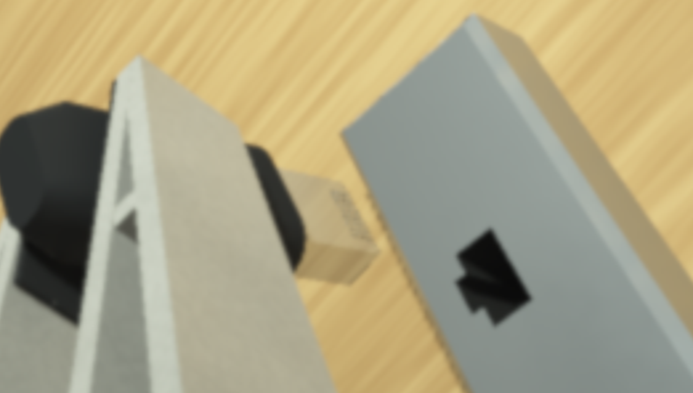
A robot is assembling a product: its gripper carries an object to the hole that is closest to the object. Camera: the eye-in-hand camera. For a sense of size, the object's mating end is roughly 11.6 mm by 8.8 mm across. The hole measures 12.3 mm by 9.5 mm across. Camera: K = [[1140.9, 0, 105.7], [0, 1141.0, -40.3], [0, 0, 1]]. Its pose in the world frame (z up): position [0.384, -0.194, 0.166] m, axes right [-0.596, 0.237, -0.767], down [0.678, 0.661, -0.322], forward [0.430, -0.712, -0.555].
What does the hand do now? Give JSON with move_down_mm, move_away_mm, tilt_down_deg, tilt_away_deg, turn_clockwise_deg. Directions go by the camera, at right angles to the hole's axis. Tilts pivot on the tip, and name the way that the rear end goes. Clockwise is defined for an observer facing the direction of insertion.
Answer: {"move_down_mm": 0.1, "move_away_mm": -0.1, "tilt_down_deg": -4, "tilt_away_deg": -2, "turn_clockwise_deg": 2}

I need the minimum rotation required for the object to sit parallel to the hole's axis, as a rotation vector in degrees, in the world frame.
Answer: [1, -4, 0]

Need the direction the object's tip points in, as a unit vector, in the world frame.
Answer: [-0.08, -0.02, -1.00]

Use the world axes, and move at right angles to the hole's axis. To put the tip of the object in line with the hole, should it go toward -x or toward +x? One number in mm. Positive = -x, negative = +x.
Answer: 0.0

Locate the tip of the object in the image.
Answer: (347, 233)

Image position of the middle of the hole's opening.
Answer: (492, 276)

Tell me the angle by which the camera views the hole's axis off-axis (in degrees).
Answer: 34.1°

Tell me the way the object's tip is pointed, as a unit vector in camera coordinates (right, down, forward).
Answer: [0.81, 0.26, 0.53]

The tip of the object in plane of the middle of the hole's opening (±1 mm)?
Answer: no

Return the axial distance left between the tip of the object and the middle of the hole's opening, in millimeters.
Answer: 32.6 mm

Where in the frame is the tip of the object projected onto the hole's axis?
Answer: (347, 234)

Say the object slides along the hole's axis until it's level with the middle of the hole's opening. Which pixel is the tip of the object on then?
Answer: (492, 275)

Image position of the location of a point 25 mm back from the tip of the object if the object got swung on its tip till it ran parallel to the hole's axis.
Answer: (209, 192)

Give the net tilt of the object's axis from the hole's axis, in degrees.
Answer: 4.4°
